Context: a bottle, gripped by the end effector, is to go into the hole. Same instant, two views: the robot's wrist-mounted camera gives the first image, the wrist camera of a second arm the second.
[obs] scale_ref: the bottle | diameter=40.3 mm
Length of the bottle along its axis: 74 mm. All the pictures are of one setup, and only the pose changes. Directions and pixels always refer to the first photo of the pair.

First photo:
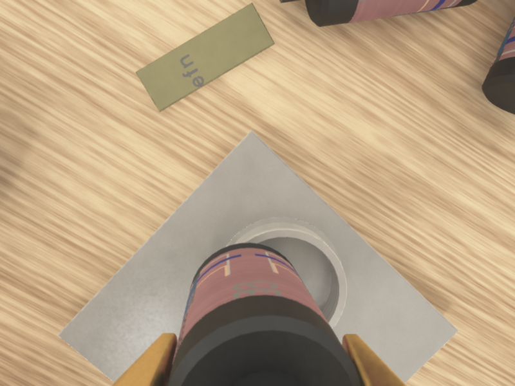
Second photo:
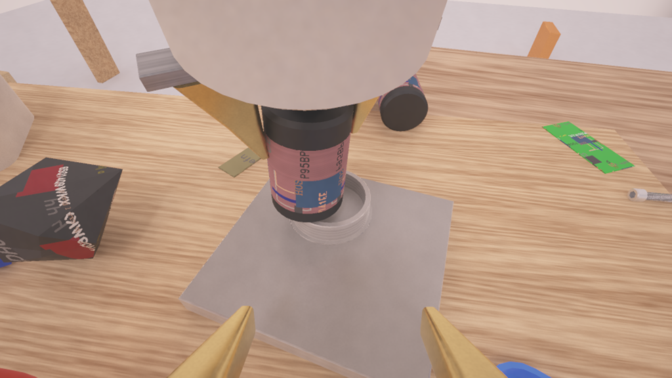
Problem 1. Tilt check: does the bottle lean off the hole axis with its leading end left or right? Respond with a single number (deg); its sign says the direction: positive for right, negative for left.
-3
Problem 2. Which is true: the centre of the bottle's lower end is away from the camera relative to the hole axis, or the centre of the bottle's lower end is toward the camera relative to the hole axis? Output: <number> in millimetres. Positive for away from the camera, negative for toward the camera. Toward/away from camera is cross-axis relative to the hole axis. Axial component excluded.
-2.2
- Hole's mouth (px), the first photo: (283, 292)
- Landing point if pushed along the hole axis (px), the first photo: (246, 292)
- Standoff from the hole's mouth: 3.3 mm

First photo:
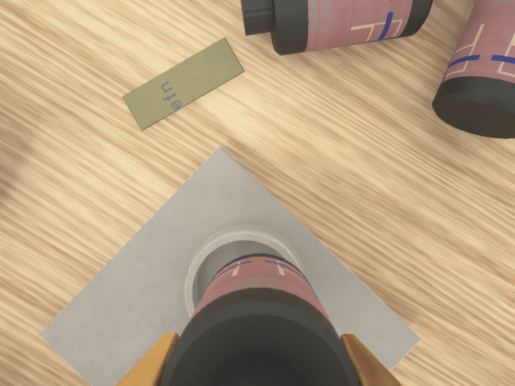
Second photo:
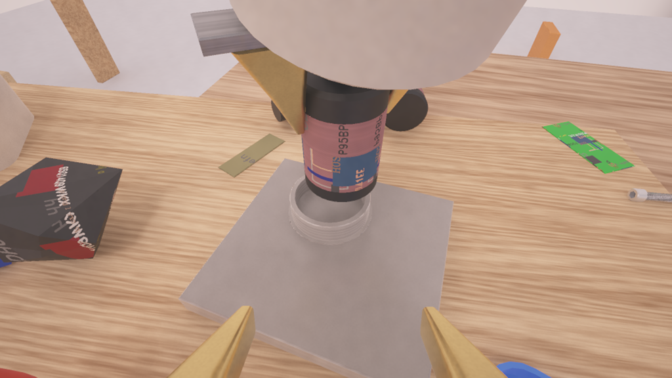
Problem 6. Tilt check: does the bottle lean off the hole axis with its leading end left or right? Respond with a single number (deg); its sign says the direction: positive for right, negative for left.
0
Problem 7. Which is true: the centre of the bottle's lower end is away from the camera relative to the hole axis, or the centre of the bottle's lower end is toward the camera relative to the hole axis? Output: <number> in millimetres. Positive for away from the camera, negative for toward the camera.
1.3
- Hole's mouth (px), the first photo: (244, 292)
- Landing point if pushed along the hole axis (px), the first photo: (259, 297)
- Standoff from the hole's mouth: 13.0 mm

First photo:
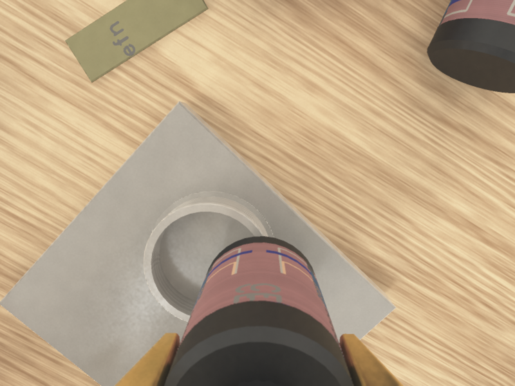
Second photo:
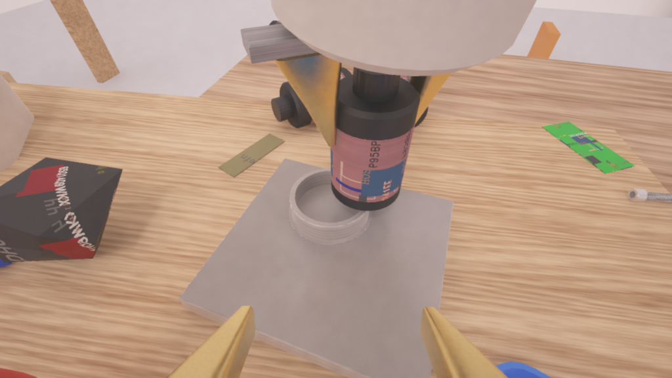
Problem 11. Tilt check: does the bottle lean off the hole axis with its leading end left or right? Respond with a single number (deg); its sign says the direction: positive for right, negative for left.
0
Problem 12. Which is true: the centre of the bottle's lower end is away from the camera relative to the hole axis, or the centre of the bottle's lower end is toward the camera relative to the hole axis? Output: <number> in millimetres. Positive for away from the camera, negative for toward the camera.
2.7
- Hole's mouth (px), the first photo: (207, 266)
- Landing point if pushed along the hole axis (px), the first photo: (260, 282)
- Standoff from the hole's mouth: 4.5 mm

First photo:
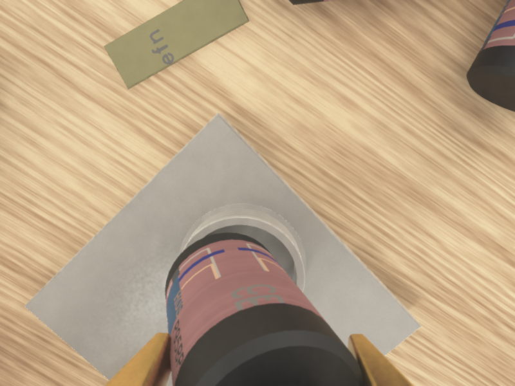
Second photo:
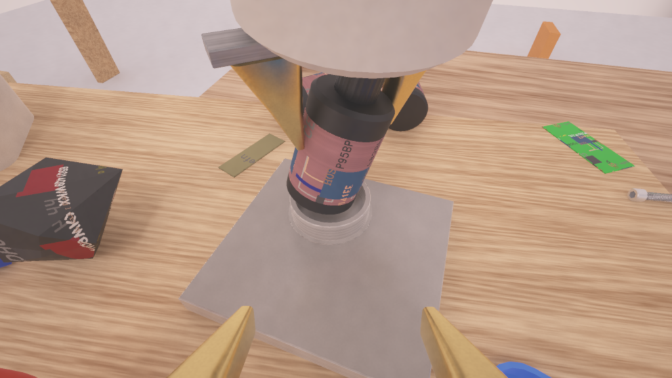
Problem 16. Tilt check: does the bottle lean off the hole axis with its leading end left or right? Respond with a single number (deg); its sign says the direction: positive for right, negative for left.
-17
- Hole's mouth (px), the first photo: (240, 279)
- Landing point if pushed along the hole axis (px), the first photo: (224, 277)
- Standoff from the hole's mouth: 5.4 mm
